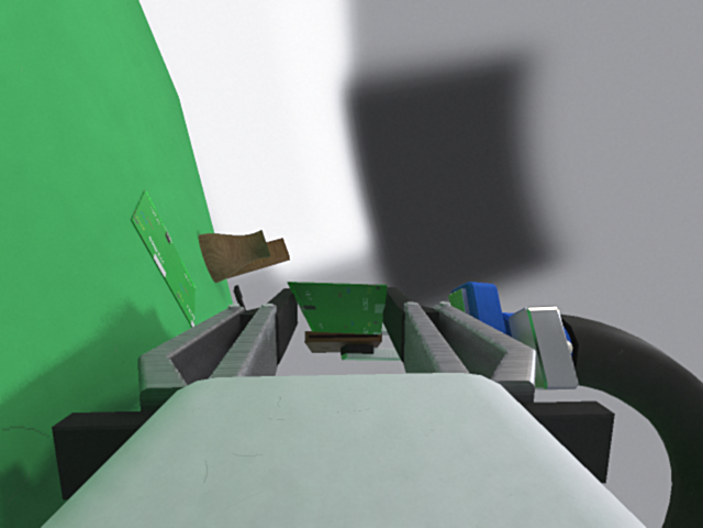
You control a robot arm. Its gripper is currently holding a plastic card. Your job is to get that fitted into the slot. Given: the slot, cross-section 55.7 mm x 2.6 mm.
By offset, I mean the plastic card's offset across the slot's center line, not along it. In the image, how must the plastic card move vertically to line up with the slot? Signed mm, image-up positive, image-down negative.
-1.3 mm
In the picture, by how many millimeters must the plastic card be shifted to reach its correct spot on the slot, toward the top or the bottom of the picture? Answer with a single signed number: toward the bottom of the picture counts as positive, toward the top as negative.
+1.3 mm
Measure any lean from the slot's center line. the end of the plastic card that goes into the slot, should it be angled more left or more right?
left
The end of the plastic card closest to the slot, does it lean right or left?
It leans right.
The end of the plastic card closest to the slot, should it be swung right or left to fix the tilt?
It should be swung left.
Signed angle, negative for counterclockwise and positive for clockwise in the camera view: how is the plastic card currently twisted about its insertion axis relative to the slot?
4°
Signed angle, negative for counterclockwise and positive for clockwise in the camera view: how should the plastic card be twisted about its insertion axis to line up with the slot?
-4°
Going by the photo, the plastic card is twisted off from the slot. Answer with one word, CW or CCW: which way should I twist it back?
CCW
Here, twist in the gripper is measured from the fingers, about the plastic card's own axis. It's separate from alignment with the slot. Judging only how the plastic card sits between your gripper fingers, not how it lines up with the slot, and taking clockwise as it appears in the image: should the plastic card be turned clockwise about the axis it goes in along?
No
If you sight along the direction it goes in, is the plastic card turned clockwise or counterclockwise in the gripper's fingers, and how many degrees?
Clockwise, 5 degrees
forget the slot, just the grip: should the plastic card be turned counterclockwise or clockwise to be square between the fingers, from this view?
counterclockwise
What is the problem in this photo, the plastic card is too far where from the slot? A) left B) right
B
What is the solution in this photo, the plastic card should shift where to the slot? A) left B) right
A
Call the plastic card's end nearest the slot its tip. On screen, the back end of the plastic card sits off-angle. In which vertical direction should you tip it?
Down
